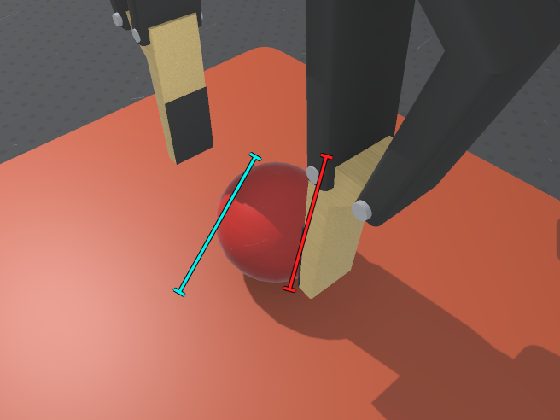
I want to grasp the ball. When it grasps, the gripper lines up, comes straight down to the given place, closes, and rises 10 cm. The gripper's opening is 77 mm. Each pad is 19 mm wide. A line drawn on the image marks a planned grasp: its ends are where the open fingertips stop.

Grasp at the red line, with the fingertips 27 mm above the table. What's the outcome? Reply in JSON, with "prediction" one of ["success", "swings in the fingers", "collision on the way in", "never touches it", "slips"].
{"prediction": "success"}
